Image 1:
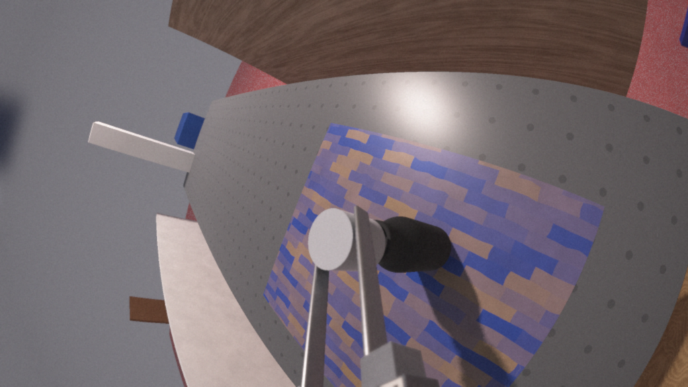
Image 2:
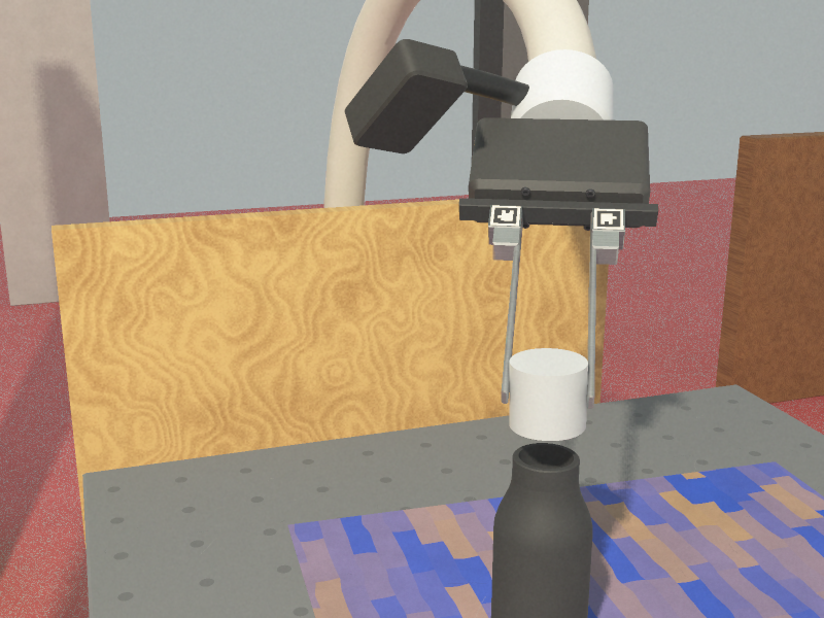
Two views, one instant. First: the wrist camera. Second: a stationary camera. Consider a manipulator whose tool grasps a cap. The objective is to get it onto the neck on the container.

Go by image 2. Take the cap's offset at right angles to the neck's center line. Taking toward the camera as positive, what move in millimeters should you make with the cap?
4.6 mm
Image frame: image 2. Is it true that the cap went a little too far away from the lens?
Yes
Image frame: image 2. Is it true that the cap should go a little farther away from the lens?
No
